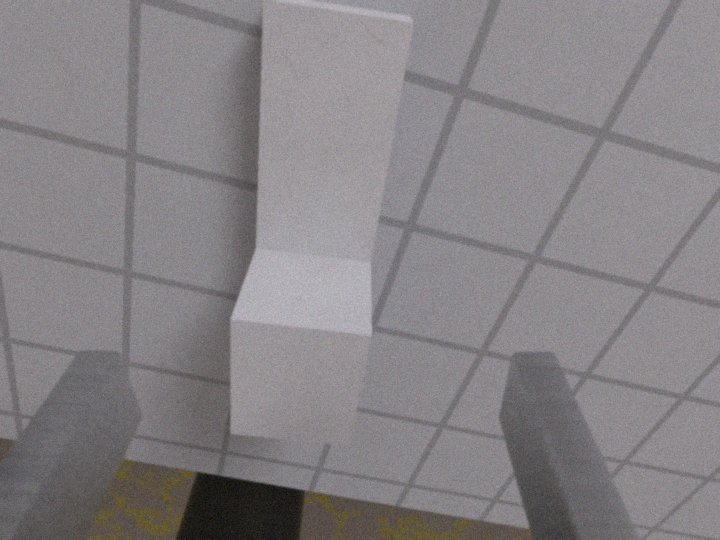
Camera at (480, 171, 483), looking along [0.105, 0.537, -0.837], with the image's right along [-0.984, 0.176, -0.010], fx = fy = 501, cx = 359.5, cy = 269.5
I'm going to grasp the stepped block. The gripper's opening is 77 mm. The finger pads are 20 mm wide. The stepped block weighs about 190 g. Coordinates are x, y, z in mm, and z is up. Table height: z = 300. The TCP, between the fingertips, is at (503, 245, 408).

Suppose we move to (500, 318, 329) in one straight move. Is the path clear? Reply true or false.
false

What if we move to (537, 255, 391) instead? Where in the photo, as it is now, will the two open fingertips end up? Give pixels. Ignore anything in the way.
(51, 375) and (352, 376)
